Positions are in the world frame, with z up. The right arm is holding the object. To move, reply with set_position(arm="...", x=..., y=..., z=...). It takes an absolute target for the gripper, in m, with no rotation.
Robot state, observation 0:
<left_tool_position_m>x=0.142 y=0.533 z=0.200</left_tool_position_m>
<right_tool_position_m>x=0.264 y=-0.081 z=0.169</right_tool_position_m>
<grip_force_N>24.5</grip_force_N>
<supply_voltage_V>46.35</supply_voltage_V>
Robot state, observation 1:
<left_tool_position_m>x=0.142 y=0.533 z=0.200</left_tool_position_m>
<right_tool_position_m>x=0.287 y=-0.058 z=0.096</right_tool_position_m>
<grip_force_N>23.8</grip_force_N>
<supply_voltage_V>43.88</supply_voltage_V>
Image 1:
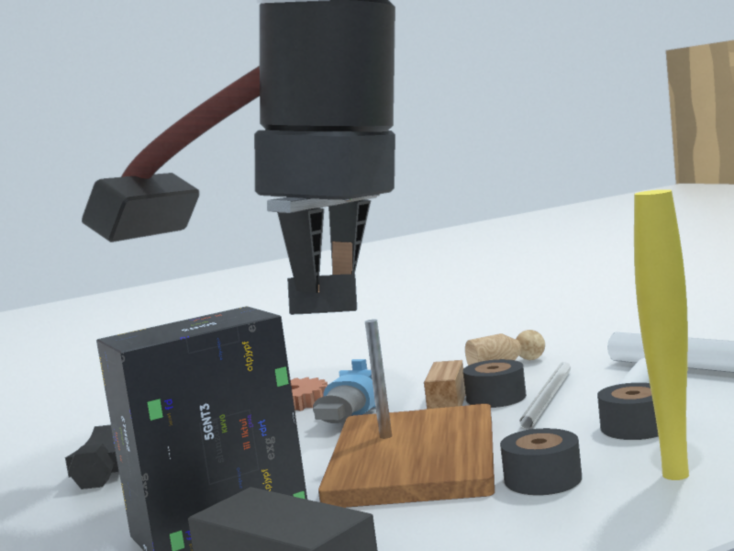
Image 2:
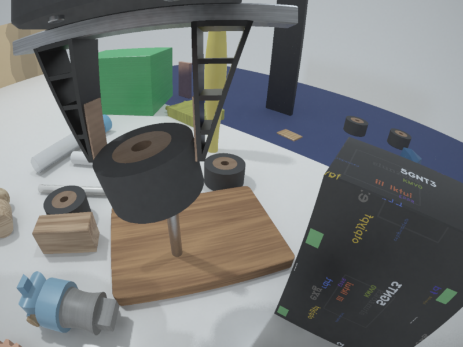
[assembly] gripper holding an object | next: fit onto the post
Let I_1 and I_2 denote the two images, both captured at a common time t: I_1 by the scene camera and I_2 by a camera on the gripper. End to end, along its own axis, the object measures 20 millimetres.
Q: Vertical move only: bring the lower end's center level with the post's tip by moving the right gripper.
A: set_position(arm="right", x=0.287, y=-0.058, z=0.090)
